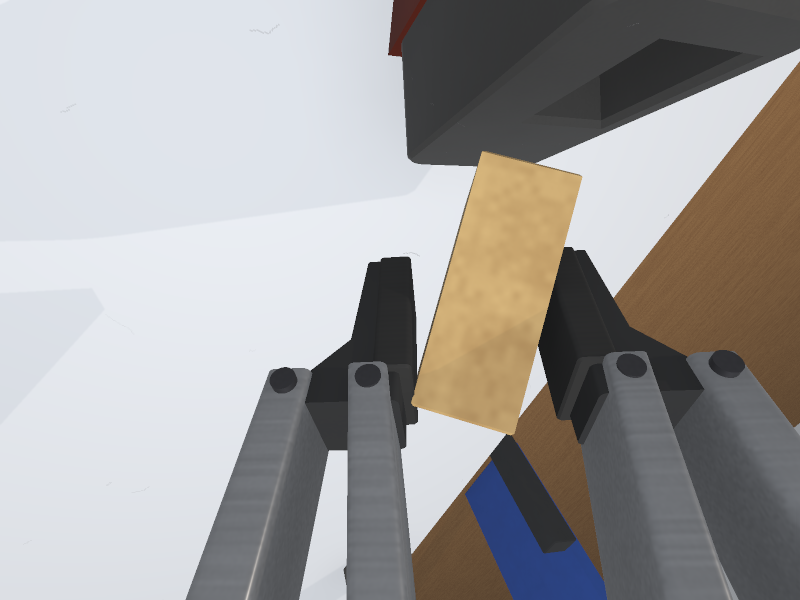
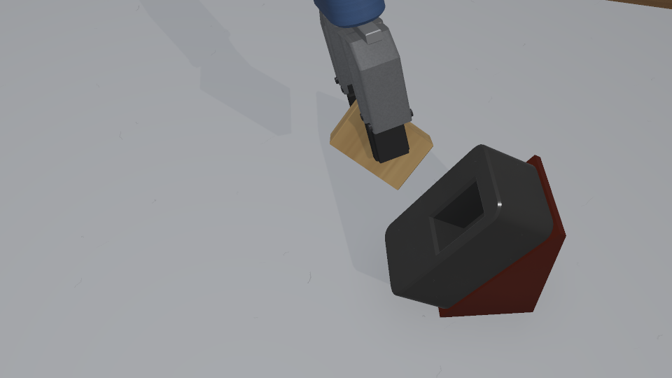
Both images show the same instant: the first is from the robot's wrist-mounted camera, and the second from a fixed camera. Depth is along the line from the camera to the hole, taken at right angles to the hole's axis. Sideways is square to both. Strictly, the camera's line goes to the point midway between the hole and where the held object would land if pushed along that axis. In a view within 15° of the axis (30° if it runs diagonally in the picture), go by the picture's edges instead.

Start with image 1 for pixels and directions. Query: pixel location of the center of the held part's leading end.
[513, 191]
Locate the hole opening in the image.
[623, 94]
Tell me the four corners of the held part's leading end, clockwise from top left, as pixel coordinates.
[484, 150], [579, 174], [534, 221], [467, 204]
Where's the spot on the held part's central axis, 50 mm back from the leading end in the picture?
[458, 390]
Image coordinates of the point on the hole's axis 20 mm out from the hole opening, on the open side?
[625, 171]
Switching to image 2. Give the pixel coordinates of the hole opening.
[455, 216]
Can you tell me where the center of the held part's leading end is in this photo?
[414, 163]
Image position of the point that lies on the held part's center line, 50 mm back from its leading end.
[351, 119]
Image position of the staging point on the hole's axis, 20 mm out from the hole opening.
[430, 207]
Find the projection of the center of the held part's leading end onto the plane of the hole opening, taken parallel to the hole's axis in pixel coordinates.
[445, 175]
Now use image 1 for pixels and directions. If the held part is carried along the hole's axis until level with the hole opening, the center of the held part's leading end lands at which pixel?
[509, 84]
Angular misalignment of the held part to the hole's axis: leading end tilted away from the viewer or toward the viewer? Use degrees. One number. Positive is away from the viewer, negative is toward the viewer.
+13.8
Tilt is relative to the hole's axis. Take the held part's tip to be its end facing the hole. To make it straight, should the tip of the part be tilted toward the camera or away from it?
The tip should be tilted 13.8° toward the camera.
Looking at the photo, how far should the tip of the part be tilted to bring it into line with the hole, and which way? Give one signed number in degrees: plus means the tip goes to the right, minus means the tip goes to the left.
-15.1°
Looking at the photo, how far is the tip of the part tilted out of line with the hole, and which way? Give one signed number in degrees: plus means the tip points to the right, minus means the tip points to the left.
15.1°
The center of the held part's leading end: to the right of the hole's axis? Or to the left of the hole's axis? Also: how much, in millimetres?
left, 26.6 mm
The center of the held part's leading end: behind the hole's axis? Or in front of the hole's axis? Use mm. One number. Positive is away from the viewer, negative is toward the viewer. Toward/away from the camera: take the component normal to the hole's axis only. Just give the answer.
-21.9
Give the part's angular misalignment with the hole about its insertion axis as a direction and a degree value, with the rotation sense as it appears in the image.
anticlockwise 23.0 deg
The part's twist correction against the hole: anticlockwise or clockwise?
The twist correction is clockwise.
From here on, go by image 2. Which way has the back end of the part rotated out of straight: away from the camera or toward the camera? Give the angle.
Away from the camera, 15.2°
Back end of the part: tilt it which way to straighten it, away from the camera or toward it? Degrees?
Toward the camera, 15.2°
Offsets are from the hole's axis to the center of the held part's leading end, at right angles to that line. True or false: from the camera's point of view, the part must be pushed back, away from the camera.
False
